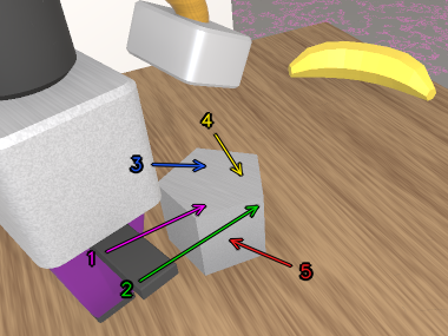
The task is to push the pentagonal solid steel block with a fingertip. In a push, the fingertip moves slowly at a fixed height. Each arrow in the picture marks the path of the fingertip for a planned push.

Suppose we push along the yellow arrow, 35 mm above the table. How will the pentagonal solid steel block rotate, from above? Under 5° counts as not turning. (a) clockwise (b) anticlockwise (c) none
a
